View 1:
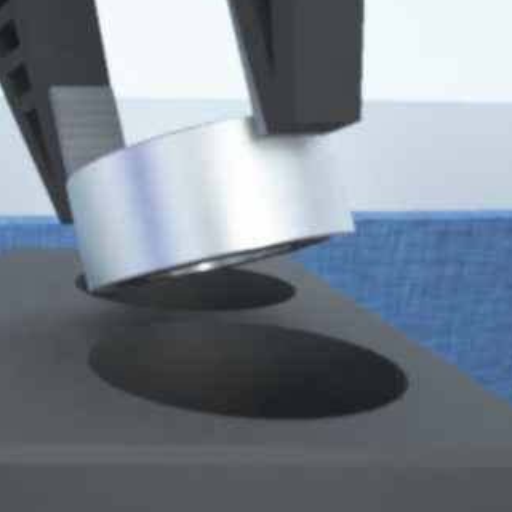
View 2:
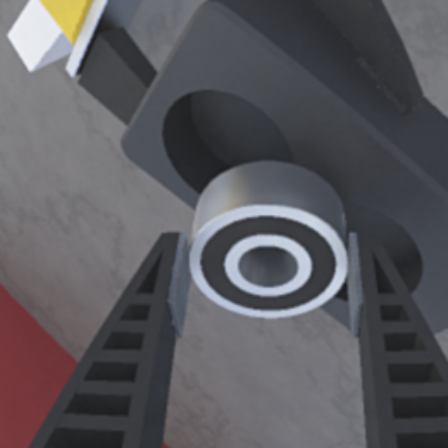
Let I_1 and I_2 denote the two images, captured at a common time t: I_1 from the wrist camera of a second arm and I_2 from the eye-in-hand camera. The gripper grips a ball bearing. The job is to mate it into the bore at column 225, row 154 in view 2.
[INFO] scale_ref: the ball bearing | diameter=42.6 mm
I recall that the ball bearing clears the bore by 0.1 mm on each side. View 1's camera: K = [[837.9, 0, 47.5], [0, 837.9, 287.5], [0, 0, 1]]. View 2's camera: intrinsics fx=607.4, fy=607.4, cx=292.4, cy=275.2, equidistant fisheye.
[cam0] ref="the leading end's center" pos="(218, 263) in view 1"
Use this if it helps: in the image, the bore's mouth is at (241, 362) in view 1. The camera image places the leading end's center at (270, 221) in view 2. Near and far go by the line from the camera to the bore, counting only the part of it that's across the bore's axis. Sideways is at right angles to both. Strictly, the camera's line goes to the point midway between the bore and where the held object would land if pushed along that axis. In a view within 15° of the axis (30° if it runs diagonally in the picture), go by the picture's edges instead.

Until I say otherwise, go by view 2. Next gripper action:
Tilt the ball bearing's rear end 17.9 deg left and 11.3 deg away from the camera, pivoting on its leading end. Move the ball bearing 21.7 mm left and 2.7 mm toward the camera. Then slide it straight in.
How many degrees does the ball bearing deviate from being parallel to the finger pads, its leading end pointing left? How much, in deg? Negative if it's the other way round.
0.0
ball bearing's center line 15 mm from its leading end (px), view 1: (197, 174)
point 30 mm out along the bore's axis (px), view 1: (255, 143)
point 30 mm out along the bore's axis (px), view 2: (175, 218)
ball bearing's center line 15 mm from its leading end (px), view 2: (268, 258)
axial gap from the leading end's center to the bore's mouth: 9.6 mm
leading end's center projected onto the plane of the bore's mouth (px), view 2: (282, 201)
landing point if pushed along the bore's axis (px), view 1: (214, 321)
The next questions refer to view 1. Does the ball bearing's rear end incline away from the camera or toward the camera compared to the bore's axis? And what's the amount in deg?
away, 14.0 deg
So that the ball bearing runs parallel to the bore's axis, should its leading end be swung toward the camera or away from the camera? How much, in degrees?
away, 14.0 deg
